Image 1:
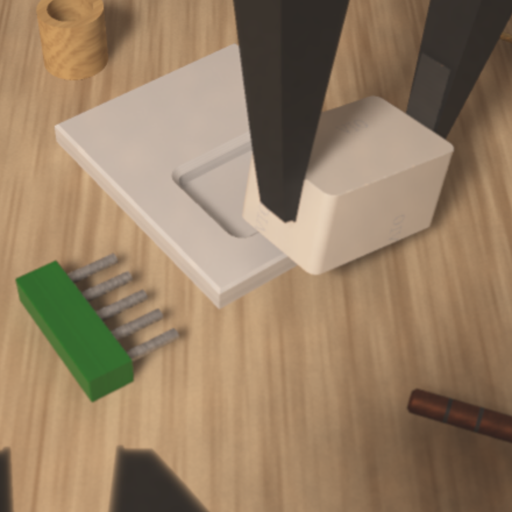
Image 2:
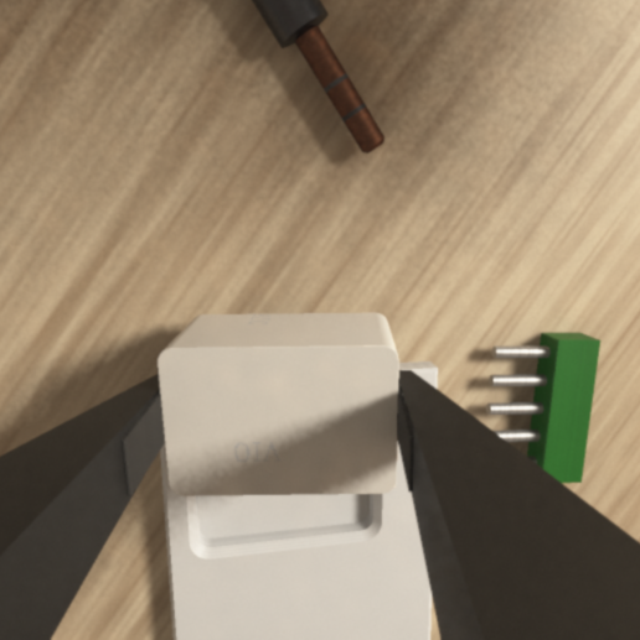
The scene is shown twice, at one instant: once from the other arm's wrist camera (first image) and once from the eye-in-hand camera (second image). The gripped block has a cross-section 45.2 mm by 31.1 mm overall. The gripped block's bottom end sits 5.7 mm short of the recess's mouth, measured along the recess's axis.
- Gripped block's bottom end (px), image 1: (337, 219)
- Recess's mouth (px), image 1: (268, 171)
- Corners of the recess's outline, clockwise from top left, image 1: (174, 173), (295, 113), (364, 169), (239, 236)
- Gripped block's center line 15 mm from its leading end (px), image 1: (347, 173)
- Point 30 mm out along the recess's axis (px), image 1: (273, 89)
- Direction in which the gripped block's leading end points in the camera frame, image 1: [-0.08, 0.74, 0.67]
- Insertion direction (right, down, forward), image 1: [0.03, 0.63, 0.77]
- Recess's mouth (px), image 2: (287, 487)
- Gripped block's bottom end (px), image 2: (291, 377)
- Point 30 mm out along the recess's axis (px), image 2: (299, 559)
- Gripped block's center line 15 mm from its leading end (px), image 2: (285, 403)
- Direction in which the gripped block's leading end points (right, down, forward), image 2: [-0.01, -0.24, 0.97]
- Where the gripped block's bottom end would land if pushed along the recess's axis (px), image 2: (289, 370)
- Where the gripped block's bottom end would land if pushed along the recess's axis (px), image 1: (335, 234)

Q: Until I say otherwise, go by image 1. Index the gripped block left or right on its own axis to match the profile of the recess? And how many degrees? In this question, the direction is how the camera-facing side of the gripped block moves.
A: 0.6° left

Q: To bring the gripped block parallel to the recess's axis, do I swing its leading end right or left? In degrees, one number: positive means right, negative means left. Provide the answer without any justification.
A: +5.0

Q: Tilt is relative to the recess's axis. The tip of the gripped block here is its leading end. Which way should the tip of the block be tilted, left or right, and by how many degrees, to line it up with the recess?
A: Right, 5.0 degrees

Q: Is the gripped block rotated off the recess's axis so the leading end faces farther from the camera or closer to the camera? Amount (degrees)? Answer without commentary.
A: 9.2° closer

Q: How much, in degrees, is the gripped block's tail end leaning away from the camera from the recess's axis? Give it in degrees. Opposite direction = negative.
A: +9.2

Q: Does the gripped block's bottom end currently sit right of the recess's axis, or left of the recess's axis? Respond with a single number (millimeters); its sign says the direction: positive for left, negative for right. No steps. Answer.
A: -20

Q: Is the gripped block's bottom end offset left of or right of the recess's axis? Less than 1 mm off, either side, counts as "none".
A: Right

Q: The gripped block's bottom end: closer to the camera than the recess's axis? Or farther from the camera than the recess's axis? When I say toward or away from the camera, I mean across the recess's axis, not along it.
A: Closer

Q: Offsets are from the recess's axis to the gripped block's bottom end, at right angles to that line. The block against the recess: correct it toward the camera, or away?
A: away
